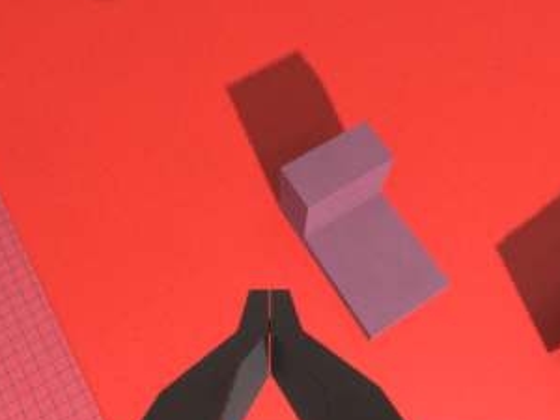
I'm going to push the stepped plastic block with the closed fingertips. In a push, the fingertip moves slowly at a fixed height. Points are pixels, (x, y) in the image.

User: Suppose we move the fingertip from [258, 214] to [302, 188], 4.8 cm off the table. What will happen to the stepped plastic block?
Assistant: It slides, and turns clockwise by about 10° (seen from above).

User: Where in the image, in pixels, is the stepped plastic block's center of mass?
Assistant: [347, 211]
